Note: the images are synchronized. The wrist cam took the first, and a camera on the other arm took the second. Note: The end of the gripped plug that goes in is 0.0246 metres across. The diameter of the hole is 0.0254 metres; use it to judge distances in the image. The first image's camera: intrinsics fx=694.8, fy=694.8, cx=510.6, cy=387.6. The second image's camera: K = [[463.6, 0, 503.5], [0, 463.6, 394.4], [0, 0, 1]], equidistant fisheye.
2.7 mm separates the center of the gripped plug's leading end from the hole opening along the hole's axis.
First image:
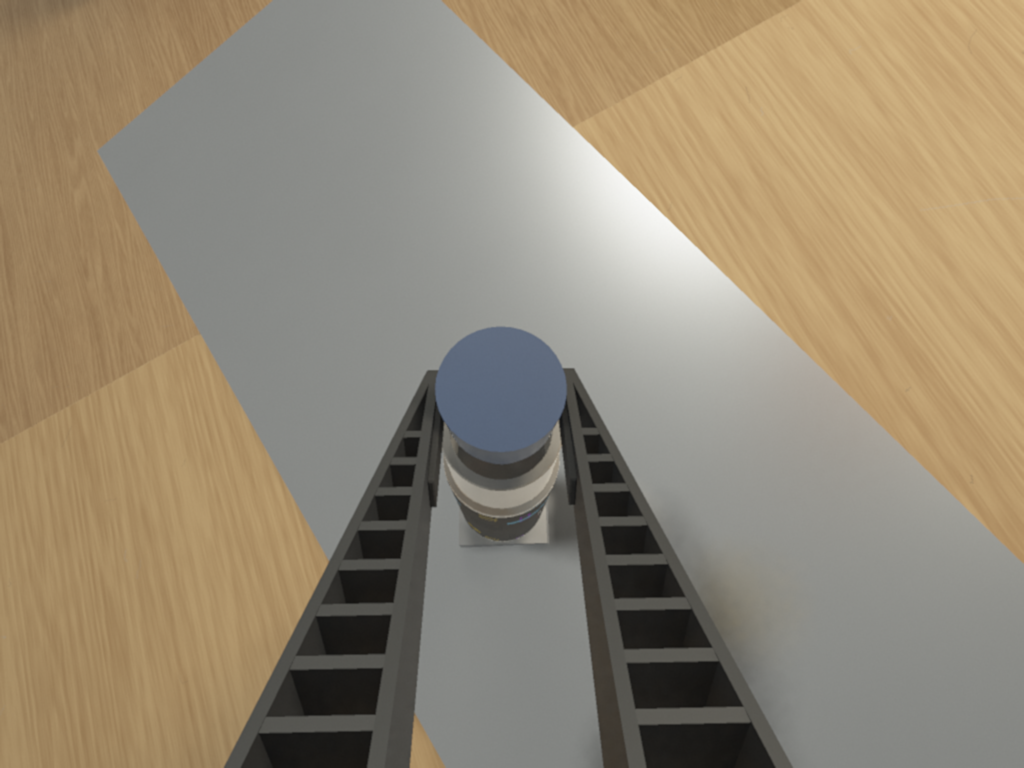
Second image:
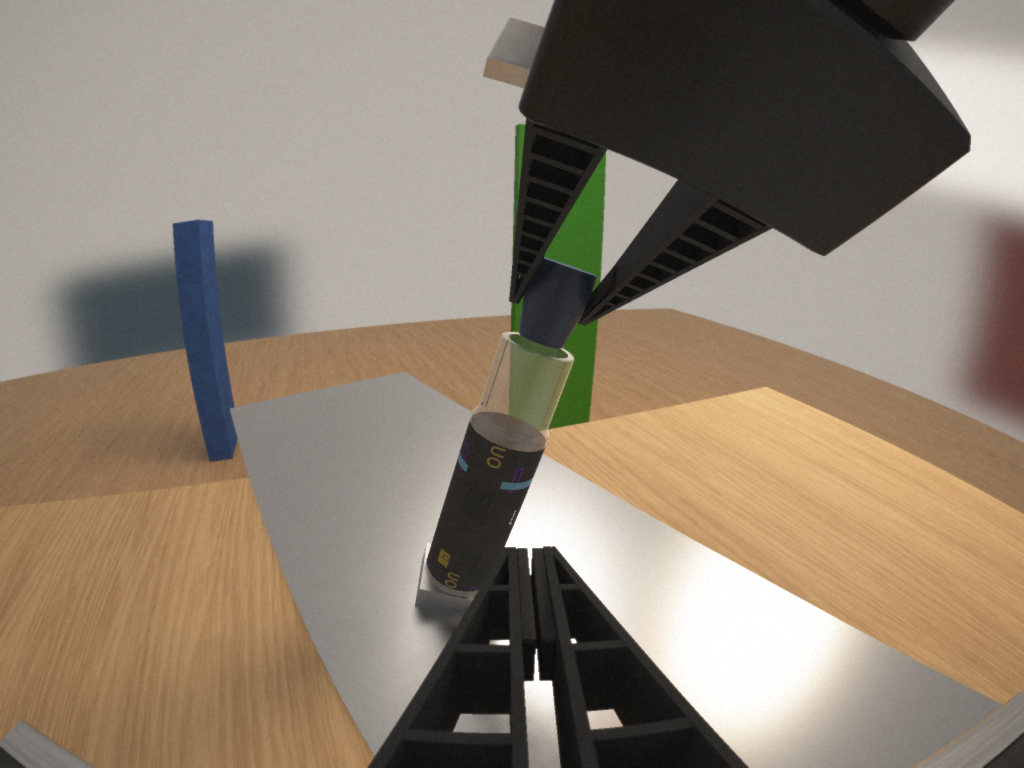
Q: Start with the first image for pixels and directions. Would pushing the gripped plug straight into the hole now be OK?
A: Yes. It's lined up and straight, so push it straight in.
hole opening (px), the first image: (501, 428)
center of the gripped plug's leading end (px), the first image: (501, 425)
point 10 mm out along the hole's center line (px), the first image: (500, 418)
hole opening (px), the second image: (538, 345)
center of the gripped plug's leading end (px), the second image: (541, 339)
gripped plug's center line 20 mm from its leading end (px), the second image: (557, 292)
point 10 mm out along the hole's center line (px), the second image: (546, 322)
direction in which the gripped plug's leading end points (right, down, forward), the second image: [-0.30, 0.89, 0.33]
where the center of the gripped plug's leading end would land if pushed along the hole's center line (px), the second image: (538, 345)
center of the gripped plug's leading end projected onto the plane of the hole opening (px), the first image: (501, 428)
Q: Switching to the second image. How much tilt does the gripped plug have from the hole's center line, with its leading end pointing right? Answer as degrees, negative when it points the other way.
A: 0
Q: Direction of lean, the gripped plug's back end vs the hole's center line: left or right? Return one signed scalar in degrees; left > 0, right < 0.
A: 0
